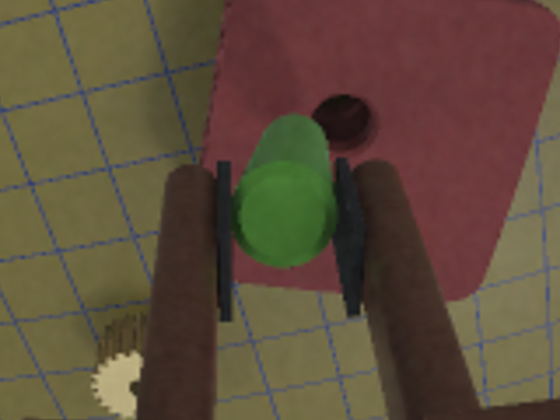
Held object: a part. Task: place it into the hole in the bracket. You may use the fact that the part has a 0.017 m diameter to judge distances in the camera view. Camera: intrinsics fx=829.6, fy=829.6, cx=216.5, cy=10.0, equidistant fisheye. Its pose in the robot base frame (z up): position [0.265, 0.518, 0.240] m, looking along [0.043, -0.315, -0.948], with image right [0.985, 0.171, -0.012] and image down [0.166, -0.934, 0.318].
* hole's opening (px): (342, 126)

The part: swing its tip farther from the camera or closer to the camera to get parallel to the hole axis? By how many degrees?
21 degrees closer
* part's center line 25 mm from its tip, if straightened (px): (301, 197)

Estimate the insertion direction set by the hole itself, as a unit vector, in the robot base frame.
[0.00, 0.00, -1.00]
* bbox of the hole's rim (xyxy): [310, 97, 373, 154]

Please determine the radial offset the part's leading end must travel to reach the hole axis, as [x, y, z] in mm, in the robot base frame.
[13.6, 2.8, 0.0]
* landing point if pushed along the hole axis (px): (290, 127)

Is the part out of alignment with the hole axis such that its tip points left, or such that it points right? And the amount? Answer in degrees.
1 degree right
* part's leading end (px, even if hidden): (293, 146)
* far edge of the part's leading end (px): (298, 170)
